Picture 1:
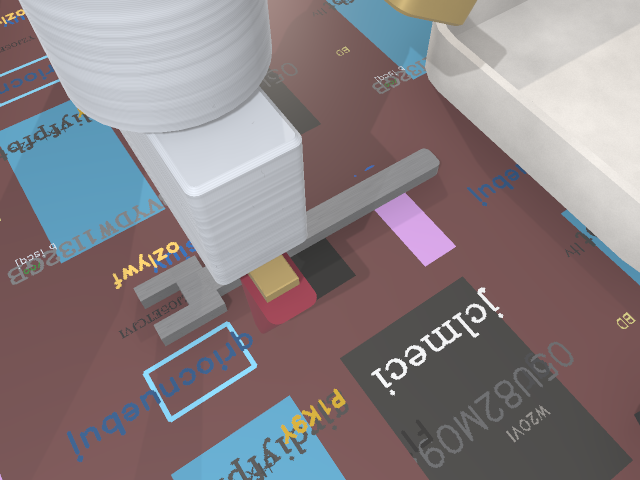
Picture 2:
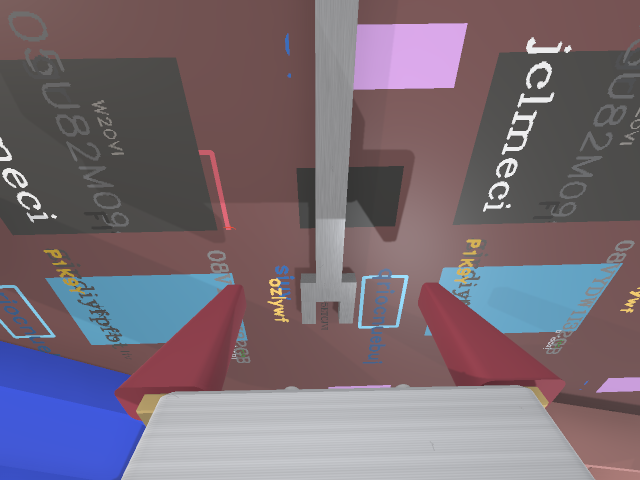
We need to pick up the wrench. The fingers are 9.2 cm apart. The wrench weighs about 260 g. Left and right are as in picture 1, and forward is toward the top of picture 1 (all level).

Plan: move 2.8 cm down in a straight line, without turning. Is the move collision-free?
Yes
